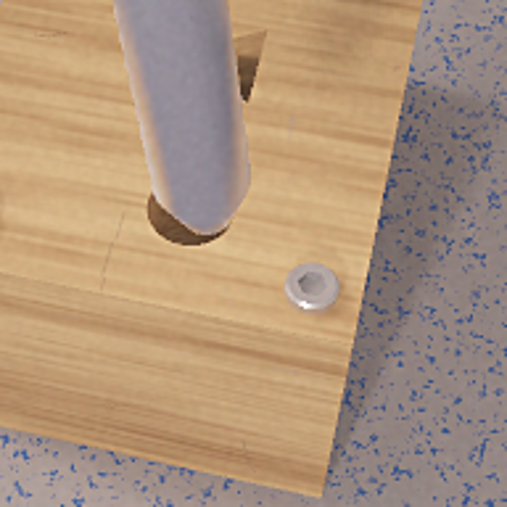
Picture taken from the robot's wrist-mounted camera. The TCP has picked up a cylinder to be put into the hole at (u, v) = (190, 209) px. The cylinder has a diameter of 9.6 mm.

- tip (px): (207, 214)
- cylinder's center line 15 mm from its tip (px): (191, 119)
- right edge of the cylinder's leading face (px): (232, 213)
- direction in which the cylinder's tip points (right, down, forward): [0.17, 0.56, 0.81]
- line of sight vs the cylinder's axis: 36.4 degrees
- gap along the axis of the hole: 19.3 mm
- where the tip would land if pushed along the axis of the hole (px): (203, 312)
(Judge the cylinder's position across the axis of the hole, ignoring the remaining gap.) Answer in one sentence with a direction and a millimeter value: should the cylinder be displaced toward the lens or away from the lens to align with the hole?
It should be displaced 13.5 mm away from the lens.
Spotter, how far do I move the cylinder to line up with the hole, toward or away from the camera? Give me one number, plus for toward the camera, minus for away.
-13.5 mm
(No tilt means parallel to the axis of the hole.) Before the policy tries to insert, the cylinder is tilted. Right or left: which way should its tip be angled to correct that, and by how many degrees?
Left, 7.5 degrees
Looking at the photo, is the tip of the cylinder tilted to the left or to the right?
To the right.
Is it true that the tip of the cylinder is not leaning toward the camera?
No
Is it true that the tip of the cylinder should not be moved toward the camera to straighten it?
Yes
